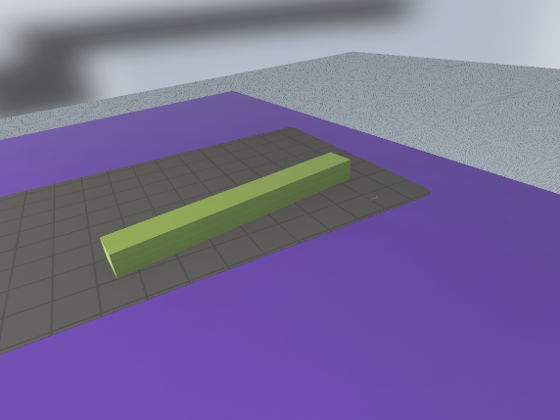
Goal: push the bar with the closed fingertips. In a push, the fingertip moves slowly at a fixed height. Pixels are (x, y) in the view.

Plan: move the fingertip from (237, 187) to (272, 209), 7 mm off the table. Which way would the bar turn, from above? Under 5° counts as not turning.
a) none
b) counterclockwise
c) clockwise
c
